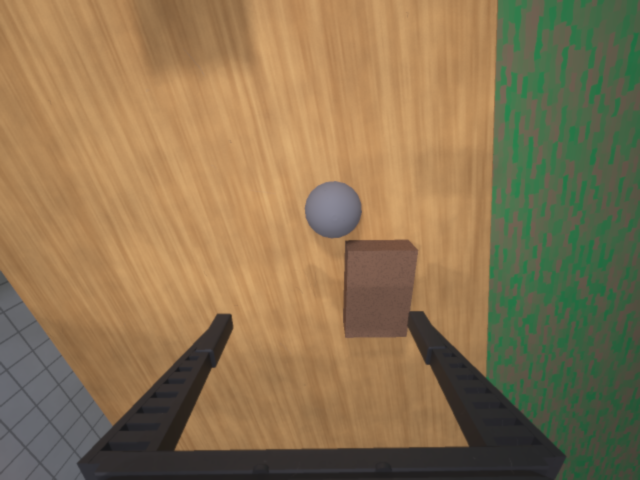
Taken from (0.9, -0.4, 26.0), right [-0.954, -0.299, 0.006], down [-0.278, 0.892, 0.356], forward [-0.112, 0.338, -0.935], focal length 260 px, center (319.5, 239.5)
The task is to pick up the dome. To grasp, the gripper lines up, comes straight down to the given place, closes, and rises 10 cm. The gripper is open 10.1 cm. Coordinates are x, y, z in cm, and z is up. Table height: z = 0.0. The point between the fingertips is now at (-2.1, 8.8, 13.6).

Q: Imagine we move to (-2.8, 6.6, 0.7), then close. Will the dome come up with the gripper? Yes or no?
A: Yes

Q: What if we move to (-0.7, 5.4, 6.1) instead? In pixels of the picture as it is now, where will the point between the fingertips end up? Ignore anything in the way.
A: (316, 221)

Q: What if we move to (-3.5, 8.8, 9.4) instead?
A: (338, 287)

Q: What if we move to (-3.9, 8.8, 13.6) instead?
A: (349, 327)

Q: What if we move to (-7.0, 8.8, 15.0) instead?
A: (405, 358)

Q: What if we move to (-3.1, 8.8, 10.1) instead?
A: (332, 291)

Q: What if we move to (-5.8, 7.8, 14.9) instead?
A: (392, 337)

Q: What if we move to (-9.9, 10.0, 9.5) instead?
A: (411, 322)
